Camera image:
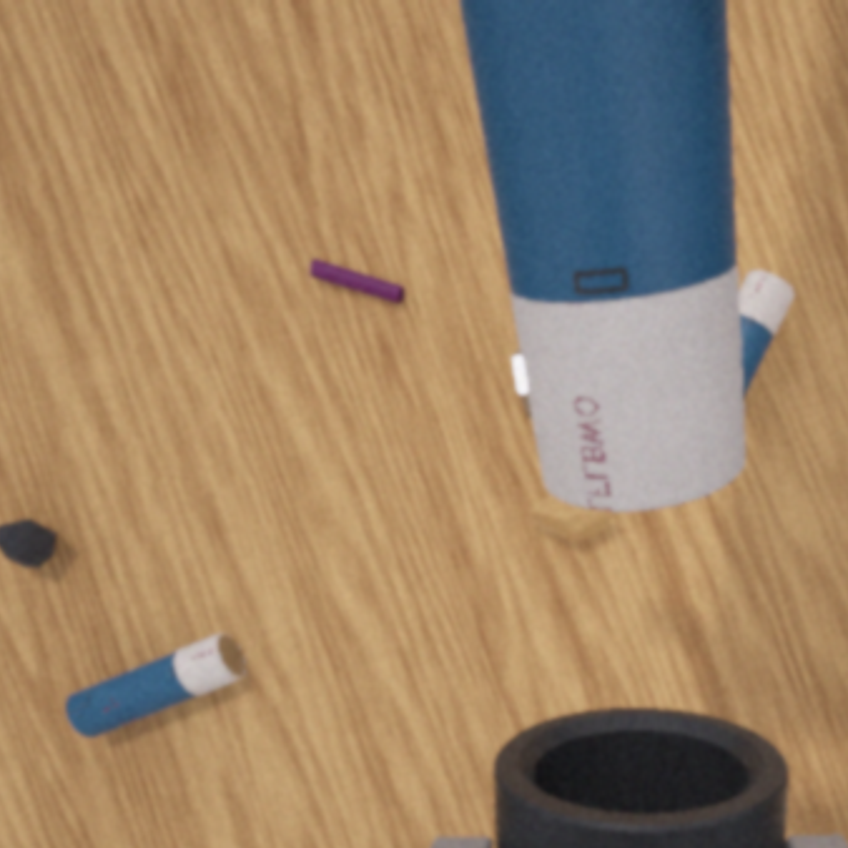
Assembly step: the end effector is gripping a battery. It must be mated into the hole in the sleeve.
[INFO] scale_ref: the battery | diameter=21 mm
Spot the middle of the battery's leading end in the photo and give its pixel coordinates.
(643, 469)
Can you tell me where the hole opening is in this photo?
(640, 756)
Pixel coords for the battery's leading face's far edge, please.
(641, 433)
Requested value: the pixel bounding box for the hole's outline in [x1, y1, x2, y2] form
[532, 718, 749, 806]
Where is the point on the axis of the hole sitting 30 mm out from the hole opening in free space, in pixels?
(645, 481)
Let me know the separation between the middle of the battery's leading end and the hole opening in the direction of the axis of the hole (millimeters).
31.1
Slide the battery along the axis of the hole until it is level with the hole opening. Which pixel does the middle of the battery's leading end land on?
(639, 747)
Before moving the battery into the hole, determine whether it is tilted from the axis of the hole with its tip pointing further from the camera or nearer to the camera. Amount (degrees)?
19° further
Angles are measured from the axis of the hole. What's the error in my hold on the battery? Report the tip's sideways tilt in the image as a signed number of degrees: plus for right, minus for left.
7°
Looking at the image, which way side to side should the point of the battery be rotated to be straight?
Left
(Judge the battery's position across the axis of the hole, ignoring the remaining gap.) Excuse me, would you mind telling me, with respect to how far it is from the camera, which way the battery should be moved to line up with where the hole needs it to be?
Nearer the camera
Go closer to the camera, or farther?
Closer.
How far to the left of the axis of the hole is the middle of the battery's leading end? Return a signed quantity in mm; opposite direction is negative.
0.1
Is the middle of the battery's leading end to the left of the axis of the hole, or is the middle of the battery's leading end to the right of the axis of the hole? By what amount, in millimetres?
0.1 mm left
